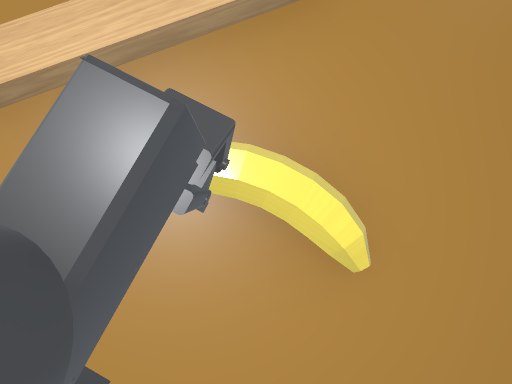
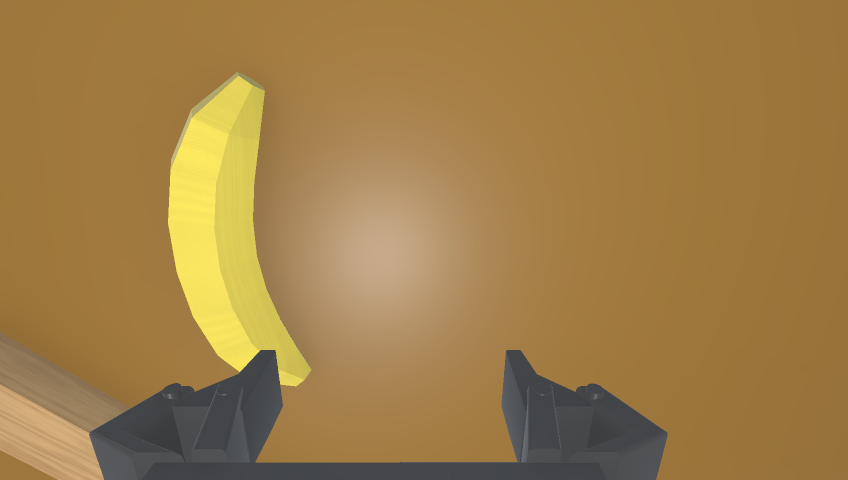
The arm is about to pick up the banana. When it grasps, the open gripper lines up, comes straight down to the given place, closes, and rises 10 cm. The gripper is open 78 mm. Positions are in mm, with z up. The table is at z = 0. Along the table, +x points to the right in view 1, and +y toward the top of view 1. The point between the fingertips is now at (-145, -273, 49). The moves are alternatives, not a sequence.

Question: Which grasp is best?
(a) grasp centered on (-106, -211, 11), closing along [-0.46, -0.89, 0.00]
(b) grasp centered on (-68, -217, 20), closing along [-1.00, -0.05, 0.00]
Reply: (a)

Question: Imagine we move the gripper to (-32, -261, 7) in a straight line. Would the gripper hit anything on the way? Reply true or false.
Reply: true
